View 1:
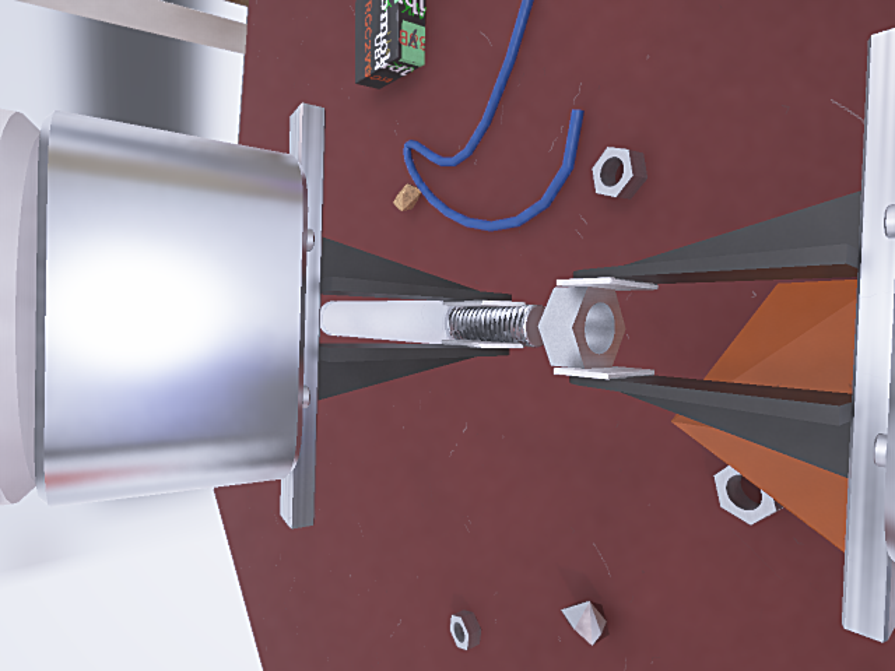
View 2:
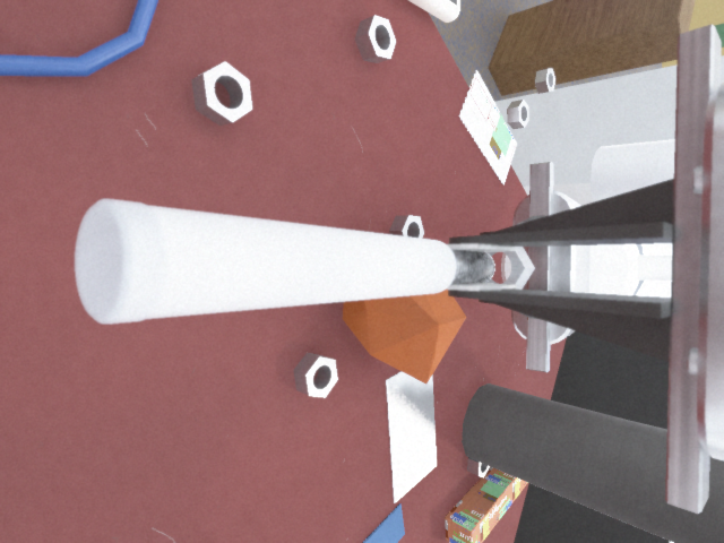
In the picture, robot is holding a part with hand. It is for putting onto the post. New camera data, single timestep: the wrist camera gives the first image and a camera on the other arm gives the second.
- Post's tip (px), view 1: [539, 326]
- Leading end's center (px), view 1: [565, 327]
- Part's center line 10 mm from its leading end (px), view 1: [599, 328]
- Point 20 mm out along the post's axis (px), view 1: [603, 328]
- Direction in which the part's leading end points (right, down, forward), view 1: [-0.64, -0.04, 0.76]
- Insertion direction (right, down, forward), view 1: [-0.64, -0.04, 0.76]
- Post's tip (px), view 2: [478, 267]
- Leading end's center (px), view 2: [493, 267]
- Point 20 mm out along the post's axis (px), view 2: [499, 267]
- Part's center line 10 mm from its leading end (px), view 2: [503, 267]
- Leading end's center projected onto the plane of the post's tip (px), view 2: [482, 267]
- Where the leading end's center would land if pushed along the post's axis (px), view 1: [535, 325]
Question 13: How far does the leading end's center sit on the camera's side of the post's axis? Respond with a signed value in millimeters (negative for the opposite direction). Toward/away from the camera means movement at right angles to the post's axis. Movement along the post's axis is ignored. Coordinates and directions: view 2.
1.5
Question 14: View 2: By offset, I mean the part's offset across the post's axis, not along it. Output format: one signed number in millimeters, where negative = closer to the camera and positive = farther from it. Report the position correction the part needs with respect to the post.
1.5
